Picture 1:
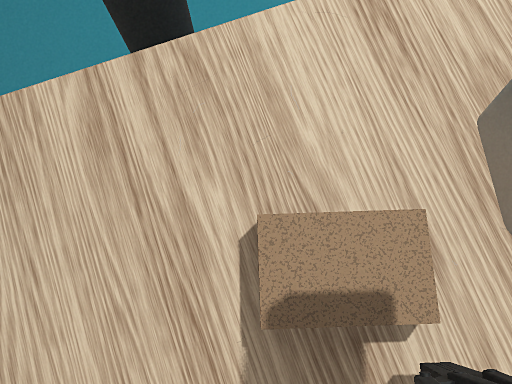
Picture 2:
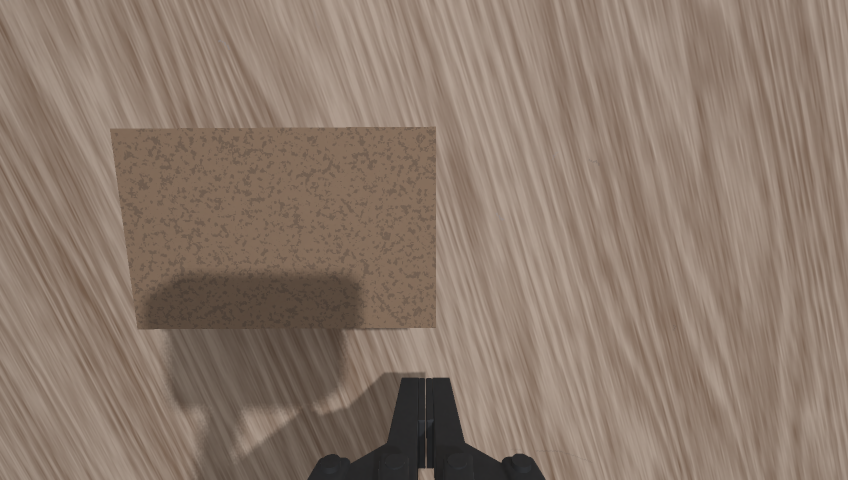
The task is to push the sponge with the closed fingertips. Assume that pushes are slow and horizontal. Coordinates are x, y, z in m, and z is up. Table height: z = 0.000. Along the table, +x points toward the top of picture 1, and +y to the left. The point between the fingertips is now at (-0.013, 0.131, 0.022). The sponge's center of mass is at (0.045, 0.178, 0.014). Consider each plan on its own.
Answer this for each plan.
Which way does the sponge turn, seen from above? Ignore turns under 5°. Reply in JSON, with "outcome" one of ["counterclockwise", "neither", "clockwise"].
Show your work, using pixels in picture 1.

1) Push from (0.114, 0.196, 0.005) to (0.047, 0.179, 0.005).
Center of mass: (341, 268)
Path: (305, 159) to (337, 264)
The line of the push goes through the center of mass.
That leaves almost no lever to turn it.
Answer: {"outcome": "neither"}

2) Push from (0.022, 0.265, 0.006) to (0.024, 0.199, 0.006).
Center of mass: (341, 268)
Path: (193, 308) to (305, 304)
Looking along the push, its line passes 0.020 m right of the center of mass.
Pushing on the right turns it counterclockwise.
Answer: {"outcome": "counterclockwise"}

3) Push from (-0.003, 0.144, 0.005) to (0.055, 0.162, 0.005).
Center of mass: (341, 268)
Path: (401, 352) to (363, 251)
Looking along the push, its line passes 0.018 m right of the center of mass.
Pushing on the right turns it counterclockwise.
Answer: {"outcome": "counterclockwise"}

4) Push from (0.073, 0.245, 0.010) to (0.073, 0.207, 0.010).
Center of mass: (341, 268)
Path: (228, 222) to (290, 222)
Looking along the push, its line passes 0.028 m left of the center of mass.
Pushing on the left turns it clockwise.
Answer: {"outcome": "clockwise"}

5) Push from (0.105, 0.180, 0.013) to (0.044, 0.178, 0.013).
Center of mass: (341, 268)
Path: (333, 170) to (341, 270)
The line of the push goes through the center of mass.
That leaves almost no lever to turn it.
Answer: {"outcome": "neither"}

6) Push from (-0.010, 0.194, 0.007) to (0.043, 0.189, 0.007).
Center of mass: (341, 268)
Path: (315, 366) to (321, 272)
Looking along the push, its line passes 0.011 m left of the center of mass.
Pushing on the left turns it clockwise.
Answer: {"outcome": "clockwise"}

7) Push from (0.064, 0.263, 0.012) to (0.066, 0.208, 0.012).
Center of mass: (341, 268)
Path: (198, 236) to (288, 233)
Looking along the push, its line passes 0.022 m left of the center of mass.
Pushing on the left turns it clockwise.
Answer: {"outcome": "clockwise"}

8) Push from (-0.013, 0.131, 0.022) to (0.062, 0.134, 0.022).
Center of mass: (341, 268)
Path: (436, 378) to (419, 237)
Looking along the push, its line passes 0.045 m right of the center of mass.
Pushing on the right turns it counterclockwise.
Answer: {"outcome": "counterclockwise"}
